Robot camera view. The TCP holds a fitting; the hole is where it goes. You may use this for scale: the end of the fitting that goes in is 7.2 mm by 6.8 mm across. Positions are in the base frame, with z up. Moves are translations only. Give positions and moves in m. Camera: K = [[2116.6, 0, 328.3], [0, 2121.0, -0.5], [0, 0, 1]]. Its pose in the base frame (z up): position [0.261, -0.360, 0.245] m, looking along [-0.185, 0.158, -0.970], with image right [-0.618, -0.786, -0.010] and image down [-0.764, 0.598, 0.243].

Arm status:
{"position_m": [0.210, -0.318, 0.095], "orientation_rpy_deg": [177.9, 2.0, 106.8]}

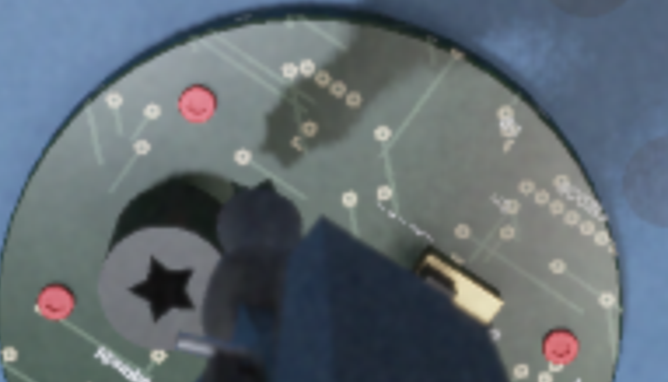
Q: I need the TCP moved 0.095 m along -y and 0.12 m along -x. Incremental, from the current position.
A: [-0.120, -0.095, 0.000]

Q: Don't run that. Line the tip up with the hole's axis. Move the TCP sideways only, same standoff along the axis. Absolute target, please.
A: [0.208, -0.304, 0.095]
